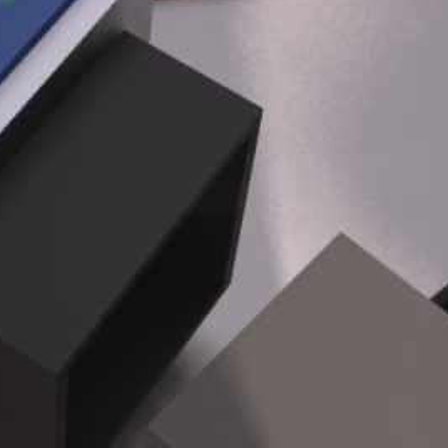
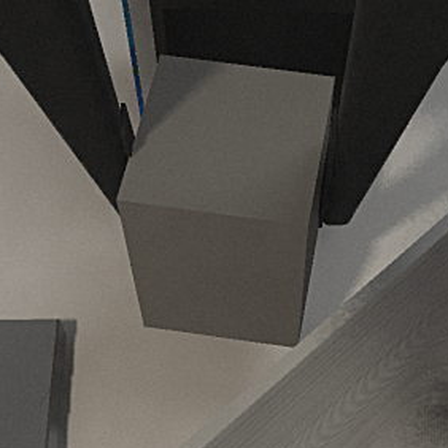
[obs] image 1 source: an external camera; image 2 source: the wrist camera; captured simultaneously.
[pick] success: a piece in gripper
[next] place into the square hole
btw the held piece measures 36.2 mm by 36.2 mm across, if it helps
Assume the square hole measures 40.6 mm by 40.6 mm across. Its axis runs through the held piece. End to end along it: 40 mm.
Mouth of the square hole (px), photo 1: (154, 323)
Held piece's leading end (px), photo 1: (233, 391)
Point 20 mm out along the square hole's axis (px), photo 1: (284, 404)
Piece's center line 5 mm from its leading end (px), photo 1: (263, 416)
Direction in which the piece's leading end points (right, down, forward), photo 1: [-0.74, -0.56, 0.37]
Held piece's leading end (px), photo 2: (248, 143)
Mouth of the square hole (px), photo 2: (259, 101)
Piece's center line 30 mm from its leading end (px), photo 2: (225, 245)
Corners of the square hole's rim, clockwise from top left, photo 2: (162, 8), (356, 13), (337, 176), (180, 173)
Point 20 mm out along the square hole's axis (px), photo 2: (258, 165)
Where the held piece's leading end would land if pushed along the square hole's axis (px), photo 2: (249, 100)
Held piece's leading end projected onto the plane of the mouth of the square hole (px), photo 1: (144, 336)
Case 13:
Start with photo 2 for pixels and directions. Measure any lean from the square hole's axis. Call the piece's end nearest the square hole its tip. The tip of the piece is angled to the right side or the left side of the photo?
It is angled to the right side.
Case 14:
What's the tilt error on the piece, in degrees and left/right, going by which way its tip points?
8° right
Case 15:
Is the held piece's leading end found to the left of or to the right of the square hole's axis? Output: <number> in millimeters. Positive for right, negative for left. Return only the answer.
-2.3
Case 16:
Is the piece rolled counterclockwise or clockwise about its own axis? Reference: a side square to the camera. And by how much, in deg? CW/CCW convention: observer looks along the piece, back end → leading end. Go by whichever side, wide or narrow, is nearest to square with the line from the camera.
Counterclockwise, 12 deg
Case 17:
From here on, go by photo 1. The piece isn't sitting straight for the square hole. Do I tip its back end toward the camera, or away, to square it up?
Away
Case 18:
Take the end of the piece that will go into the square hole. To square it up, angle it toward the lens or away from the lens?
Toward the lens
